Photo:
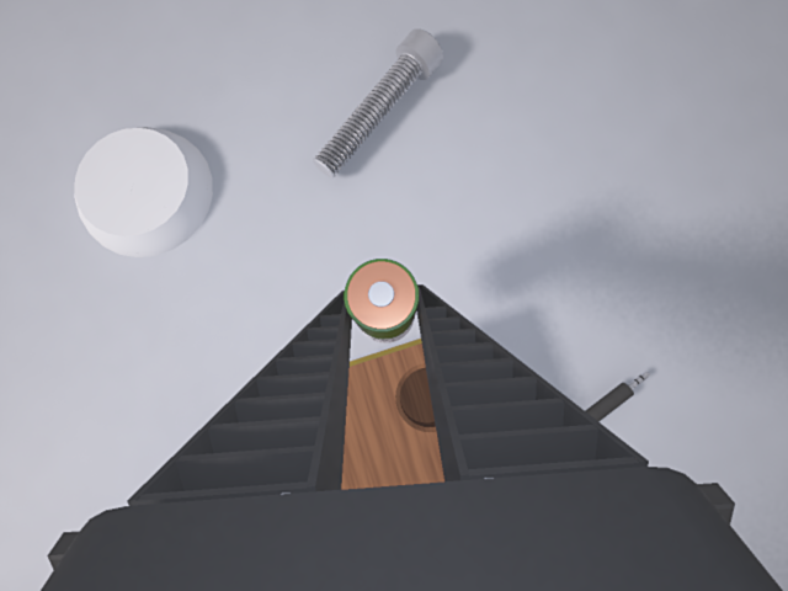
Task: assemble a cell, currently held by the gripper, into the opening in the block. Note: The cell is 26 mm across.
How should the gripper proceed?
Shift the cell 19.8 mm to the right and 36.6 mm toward the bottom of the picture. Then slide it straight in.
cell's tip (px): (385, 313)
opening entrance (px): (429, 397)
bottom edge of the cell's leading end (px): (385, 343)
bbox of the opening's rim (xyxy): [399, 367, 459, 427]
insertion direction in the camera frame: [0.02, 0.17, 0.98]
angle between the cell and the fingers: 32°
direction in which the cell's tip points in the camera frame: [0.02, 0.18, 0.98]

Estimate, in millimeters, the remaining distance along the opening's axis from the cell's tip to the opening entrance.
Hard to tell when looking along the axis: roughly 0 to 24 mm. A side view would settle it.
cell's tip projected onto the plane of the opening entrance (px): (386, 318)
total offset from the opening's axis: 41.6 mm
